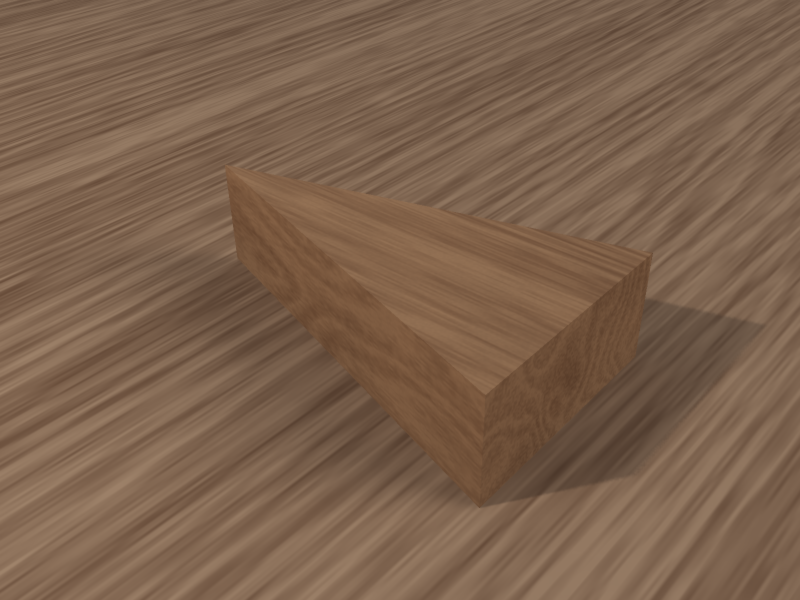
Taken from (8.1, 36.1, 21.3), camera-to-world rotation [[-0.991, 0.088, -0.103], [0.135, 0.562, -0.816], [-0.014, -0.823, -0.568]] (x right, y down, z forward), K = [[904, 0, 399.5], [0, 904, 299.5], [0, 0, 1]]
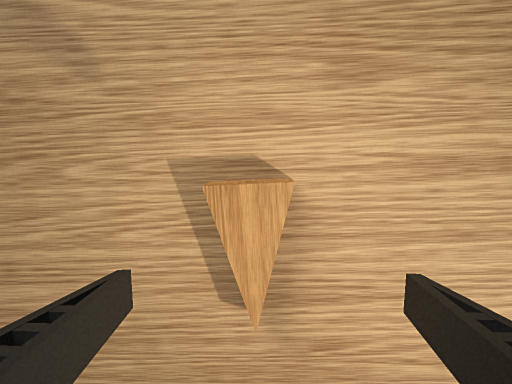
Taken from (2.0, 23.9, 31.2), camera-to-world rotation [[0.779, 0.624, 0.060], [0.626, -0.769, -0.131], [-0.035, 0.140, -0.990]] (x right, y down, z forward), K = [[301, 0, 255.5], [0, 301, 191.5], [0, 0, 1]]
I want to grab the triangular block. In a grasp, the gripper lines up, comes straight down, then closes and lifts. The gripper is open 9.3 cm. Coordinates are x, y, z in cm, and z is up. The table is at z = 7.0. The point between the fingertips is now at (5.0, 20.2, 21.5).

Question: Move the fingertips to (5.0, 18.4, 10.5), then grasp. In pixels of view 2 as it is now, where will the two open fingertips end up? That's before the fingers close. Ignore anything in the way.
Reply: (185, 236) and (316, 237)

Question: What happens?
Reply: The fingers miss it, and close on air.
